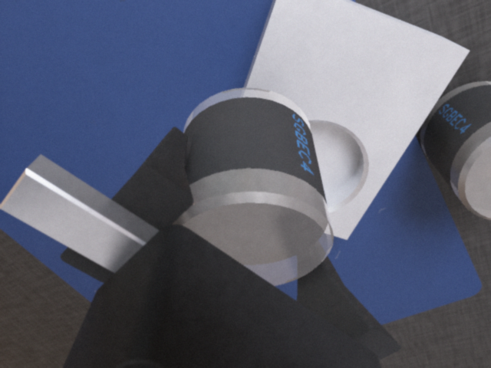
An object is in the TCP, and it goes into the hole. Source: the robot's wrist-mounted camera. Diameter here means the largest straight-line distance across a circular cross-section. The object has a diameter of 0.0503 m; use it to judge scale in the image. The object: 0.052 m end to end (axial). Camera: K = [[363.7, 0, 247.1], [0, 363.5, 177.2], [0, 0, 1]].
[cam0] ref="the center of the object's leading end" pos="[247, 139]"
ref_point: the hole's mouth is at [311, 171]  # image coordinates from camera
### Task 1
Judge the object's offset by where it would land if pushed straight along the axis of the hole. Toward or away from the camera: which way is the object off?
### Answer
Toward the camera

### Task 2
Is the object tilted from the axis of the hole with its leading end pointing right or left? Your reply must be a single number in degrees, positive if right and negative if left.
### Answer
-3

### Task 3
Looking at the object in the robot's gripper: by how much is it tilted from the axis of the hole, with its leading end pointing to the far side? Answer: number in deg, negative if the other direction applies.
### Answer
-15

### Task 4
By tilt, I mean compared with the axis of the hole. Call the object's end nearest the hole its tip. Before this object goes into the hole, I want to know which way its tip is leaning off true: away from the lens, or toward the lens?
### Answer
Toward the lens

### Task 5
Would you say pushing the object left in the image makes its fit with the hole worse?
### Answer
Yes

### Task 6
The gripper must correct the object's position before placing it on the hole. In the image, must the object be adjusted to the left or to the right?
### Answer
To the right
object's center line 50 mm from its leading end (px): [249, 247]
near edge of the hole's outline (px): [311, 124]
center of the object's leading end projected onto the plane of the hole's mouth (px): [250, 114]
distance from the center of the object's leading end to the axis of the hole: 43.0 mm
